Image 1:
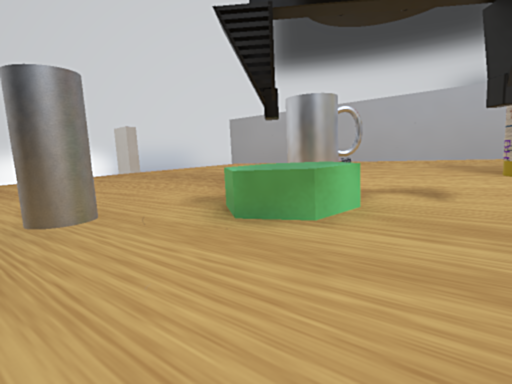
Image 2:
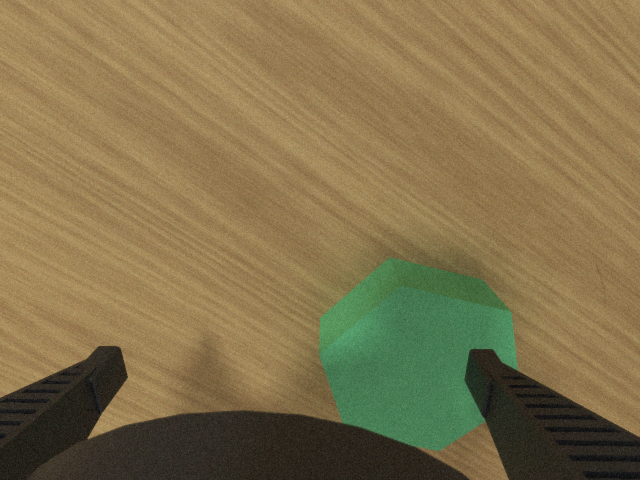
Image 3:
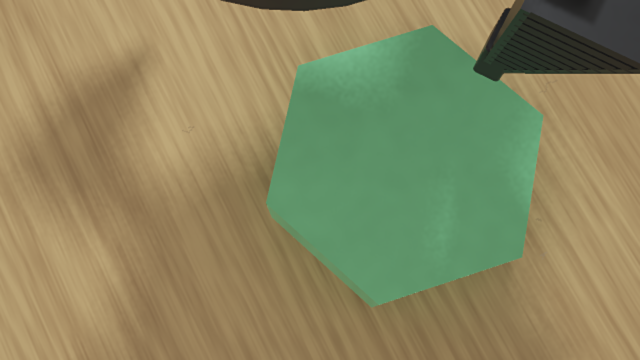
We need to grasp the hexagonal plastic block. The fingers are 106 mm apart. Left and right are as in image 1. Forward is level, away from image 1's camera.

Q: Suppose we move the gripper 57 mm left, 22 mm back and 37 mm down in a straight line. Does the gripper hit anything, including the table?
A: No
